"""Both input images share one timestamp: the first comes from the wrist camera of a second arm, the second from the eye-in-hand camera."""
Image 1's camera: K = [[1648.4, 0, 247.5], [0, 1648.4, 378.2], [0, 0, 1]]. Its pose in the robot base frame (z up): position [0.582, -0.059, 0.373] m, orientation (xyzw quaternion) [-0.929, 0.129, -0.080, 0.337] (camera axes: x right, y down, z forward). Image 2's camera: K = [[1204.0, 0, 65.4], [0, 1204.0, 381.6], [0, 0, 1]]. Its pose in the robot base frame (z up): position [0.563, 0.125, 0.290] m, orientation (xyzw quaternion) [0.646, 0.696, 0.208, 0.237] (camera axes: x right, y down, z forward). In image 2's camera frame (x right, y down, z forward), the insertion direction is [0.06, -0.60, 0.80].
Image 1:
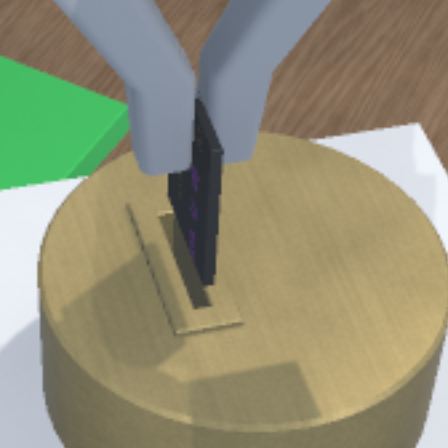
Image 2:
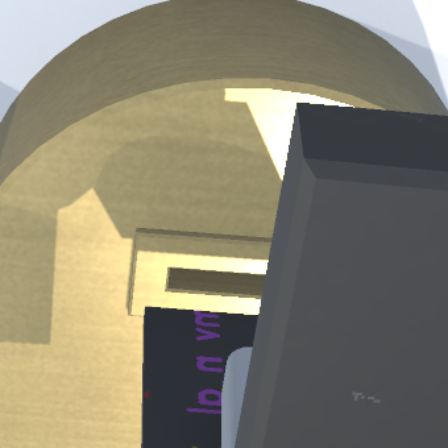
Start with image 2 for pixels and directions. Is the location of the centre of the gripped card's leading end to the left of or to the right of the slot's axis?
Left
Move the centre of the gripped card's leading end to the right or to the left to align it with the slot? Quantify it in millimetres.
Right, 4 mm
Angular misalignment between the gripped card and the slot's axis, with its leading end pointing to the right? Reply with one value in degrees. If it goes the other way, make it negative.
0
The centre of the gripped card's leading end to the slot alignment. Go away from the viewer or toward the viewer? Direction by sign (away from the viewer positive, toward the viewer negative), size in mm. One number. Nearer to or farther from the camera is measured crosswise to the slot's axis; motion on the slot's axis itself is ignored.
1
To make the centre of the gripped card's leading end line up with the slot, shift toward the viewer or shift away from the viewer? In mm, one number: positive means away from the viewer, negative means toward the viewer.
1
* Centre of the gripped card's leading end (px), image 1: (190, 239)
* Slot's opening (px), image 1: (183, 258)
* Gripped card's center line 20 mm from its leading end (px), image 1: (194, 157)
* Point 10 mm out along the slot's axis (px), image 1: (185, 219)
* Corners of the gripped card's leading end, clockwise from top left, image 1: (167, 196), (178, 194), (214, 285), (203, 287)
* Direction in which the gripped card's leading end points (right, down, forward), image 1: [-0.06, 0.65, 0.76]
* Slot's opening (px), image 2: (263, 286)
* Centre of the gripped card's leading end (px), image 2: (238, 319)
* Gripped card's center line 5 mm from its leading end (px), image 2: (241, 342)
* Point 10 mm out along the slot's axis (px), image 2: (269, 329)
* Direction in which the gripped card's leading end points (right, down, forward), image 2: [0.06, -0.60, 0.80]
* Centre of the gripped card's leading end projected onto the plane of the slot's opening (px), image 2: (235, 283)
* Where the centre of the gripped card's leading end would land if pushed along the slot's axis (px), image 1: (188, 272)
